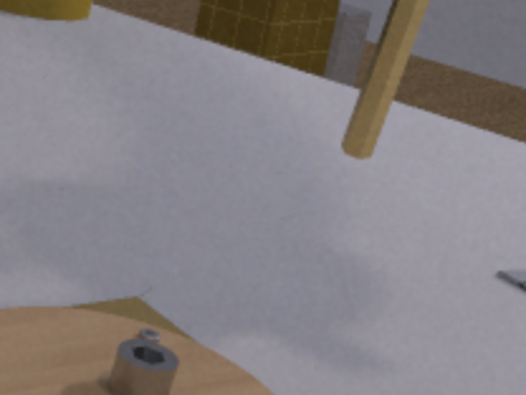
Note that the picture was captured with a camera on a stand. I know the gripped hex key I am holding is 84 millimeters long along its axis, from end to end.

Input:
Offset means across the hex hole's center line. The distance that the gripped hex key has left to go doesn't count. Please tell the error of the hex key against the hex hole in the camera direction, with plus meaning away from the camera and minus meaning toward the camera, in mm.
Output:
+30 mm

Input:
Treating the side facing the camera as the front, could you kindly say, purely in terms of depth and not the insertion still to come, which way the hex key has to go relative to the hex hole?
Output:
Toward the front

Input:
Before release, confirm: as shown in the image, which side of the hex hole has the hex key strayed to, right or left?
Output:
Right
